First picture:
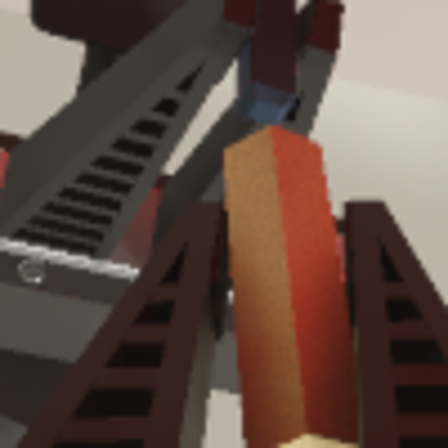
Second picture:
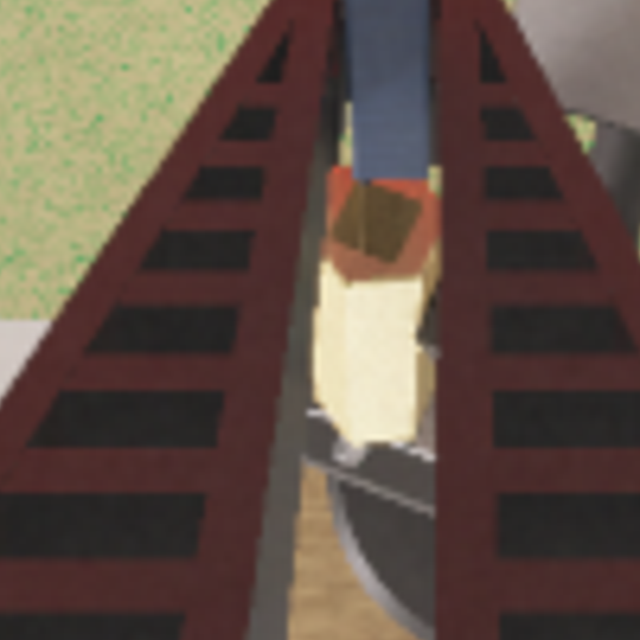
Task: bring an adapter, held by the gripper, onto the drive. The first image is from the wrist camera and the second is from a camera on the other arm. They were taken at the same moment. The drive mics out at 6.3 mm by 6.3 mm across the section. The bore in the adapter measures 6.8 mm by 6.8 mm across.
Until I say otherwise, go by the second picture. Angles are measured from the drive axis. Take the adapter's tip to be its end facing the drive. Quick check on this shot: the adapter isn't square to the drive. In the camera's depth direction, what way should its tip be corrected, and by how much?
Away from the camera, 12°
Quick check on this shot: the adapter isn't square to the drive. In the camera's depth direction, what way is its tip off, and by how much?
Toward the camera, 12°
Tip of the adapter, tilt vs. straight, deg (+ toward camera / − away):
12°
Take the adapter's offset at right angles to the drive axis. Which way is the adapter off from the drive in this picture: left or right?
left
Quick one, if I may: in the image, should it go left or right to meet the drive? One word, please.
right
